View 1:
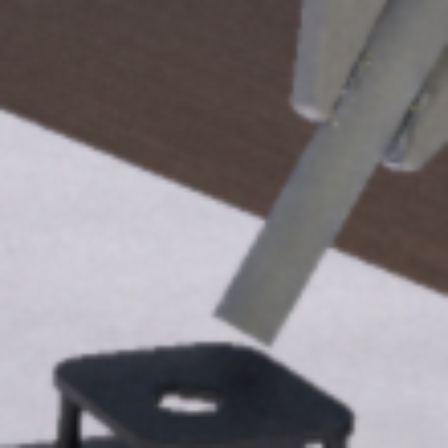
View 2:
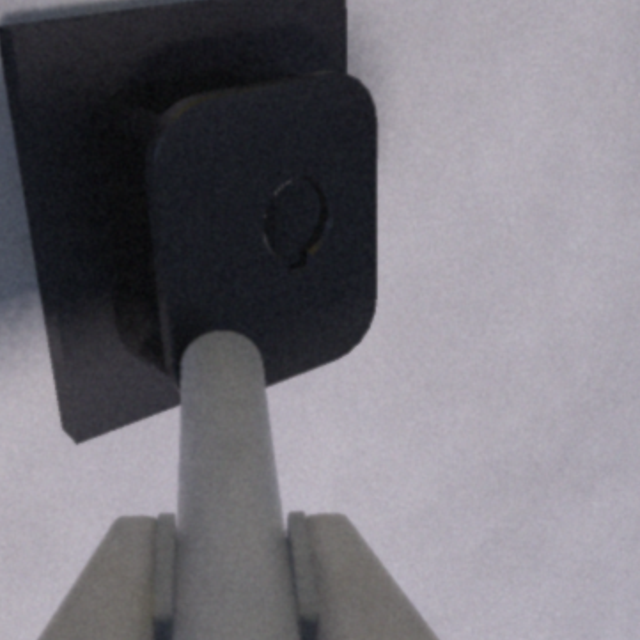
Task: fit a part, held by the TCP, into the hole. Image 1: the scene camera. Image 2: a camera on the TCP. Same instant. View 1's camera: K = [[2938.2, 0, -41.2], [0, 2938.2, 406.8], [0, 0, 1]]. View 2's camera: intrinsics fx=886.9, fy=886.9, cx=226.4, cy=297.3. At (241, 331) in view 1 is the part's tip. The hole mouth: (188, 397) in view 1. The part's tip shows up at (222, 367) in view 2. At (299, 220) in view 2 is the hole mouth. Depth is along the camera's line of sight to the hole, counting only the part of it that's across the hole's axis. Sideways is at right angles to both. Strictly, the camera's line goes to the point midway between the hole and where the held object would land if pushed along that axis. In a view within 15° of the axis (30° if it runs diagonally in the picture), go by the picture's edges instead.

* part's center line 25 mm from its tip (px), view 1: (302, 225)
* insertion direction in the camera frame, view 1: [-0.02, 0.94, 0.33]
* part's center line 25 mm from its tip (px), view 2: (226, 450)
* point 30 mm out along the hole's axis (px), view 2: (417, 267)
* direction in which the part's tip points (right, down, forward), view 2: [-0.03, -0.42, 0.91]
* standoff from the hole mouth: 5 mm
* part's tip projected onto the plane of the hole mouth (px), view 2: (205, 356)
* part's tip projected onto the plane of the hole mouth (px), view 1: (239, 356)

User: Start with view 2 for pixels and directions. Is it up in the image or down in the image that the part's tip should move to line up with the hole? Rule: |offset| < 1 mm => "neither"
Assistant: up

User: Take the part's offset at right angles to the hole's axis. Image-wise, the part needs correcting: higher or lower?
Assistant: Higher

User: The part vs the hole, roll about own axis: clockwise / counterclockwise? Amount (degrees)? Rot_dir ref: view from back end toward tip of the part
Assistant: 4° clockwise

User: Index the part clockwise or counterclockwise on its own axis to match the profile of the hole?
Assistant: counterclockwise

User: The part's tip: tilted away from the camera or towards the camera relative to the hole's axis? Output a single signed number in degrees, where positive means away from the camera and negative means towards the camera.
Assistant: 25

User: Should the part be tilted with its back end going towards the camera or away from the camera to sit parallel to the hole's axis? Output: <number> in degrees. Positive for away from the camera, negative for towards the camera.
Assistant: 25

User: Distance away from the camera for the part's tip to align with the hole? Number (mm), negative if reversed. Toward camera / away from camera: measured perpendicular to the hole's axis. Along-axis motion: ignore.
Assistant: 4

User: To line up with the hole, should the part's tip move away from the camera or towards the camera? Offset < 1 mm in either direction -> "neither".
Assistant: away
